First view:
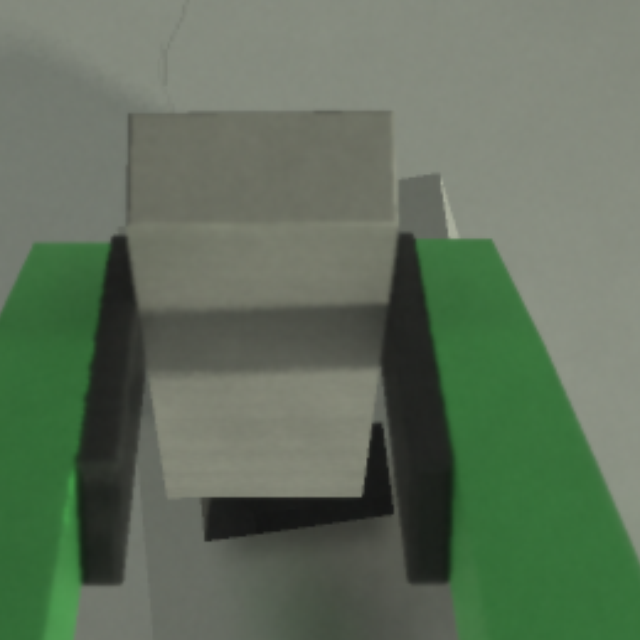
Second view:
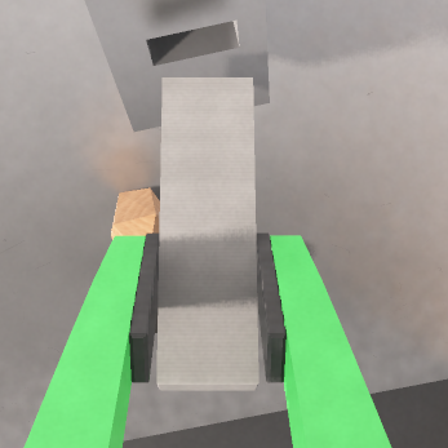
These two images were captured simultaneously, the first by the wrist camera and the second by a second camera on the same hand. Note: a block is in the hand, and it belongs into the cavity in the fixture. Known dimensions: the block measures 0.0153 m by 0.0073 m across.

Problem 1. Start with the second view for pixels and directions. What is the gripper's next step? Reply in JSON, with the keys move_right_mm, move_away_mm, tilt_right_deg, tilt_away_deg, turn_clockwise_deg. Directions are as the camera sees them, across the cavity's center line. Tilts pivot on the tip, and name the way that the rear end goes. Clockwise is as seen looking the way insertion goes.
{"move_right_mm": -0.7, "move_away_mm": -0.3, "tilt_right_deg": 11, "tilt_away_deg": -3, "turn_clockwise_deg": -5}

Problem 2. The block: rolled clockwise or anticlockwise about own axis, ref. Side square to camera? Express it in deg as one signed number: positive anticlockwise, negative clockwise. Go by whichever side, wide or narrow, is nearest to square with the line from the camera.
0
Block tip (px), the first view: (264, 453)
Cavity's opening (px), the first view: (293, 481)
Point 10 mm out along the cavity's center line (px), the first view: (271, 453)
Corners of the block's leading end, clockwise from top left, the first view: (168, 411), (359, 409), (361, 497), (167, 498)
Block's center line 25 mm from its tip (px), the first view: (263, 338)
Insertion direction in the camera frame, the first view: [0.20, 0.32, 0.93]
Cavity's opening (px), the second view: (193, 43)
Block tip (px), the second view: (207, 87)
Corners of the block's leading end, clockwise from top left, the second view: (162, 76), (253, 76), (250, 97), (164, 97)
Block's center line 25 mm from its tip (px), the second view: (207, 224)
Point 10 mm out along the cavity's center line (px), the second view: (204, 91)
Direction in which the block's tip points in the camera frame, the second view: [0.00, -0.96, 0.29]
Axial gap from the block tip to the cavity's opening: 9 mm
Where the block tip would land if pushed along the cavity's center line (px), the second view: (198, 43)
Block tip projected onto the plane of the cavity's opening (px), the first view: (284, 479)

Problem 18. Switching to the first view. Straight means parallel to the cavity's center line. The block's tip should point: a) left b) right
b
